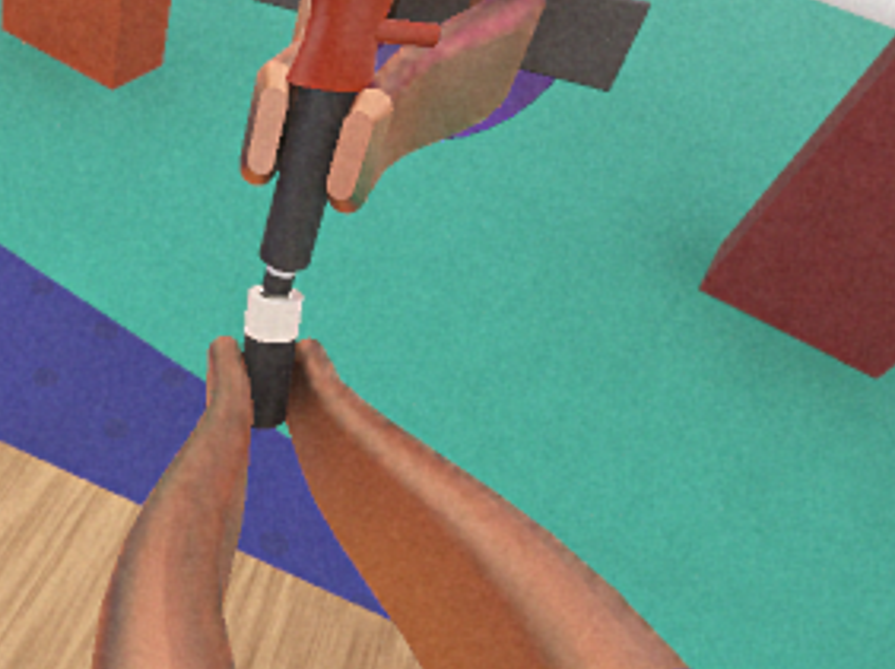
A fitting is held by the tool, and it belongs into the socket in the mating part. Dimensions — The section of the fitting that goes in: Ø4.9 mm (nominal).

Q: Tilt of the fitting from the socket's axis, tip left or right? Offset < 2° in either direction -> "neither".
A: left

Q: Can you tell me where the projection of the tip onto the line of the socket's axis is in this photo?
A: (276, 288)

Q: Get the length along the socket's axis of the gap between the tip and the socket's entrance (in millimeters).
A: 0.9 mm

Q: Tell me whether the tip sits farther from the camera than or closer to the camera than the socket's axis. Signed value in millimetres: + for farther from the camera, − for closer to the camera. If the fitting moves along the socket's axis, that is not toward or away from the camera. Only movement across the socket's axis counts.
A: +0.1

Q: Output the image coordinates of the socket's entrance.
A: (275, 293)

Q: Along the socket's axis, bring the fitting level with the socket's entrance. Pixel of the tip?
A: (275, 293)

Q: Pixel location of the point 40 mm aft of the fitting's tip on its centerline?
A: (343, 32)

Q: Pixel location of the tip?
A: (276, 288)

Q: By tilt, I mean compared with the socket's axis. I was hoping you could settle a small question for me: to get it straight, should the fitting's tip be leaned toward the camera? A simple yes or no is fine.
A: Yes

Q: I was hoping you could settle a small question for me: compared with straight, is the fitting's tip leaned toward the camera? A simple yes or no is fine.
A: No

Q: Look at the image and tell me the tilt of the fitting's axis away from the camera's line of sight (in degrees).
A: 59.5°

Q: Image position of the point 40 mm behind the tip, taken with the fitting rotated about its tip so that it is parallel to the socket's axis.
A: (307, 19)
